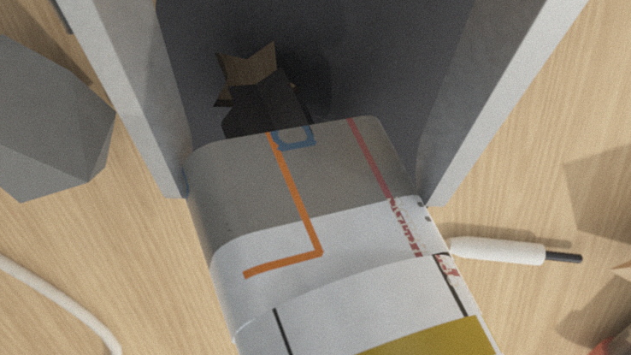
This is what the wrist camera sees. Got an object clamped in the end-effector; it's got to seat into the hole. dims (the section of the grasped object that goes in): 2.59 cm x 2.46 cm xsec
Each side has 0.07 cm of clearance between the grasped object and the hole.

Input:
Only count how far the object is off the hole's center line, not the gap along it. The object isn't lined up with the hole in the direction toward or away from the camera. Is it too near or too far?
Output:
Too far
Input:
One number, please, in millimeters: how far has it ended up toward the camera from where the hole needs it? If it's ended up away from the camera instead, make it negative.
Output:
-0.8 mm
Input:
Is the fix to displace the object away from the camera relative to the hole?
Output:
No
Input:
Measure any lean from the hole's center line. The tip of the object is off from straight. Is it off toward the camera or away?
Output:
toward
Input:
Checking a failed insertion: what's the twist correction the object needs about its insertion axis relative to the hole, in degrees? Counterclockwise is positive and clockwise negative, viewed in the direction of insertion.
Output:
2.6°
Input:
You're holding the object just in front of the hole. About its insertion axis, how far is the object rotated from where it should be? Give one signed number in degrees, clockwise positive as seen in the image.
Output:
+2.6°
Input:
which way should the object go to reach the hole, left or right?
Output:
left
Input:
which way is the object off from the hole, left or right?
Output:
right
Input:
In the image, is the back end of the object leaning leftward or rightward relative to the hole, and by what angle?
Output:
Rightward, 25.6°
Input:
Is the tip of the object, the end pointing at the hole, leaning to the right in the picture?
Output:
No
